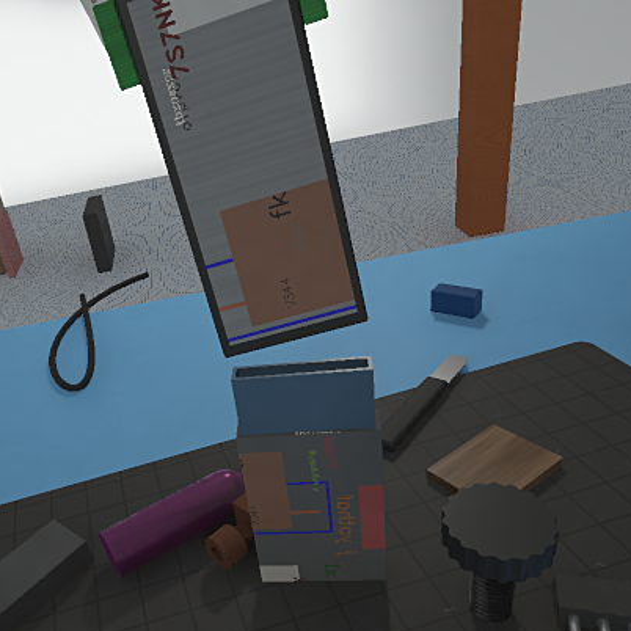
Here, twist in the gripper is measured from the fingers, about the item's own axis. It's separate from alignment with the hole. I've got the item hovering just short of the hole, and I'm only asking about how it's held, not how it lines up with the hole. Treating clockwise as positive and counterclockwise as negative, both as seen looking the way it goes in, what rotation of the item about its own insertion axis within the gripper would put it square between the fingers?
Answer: 6°
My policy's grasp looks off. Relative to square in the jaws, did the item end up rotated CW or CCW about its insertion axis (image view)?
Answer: CCW
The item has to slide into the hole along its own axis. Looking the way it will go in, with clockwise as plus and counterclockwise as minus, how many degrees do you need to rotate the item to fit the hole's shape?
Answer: +6°
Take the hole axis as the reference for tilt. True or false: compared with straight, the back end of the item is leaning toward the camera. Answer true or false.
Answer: false
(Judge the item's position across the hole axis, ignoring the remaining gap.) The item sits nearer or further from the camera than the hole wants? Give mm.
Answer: Nearer, 20 mm.
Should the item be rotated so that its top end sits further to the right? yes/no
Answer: yes
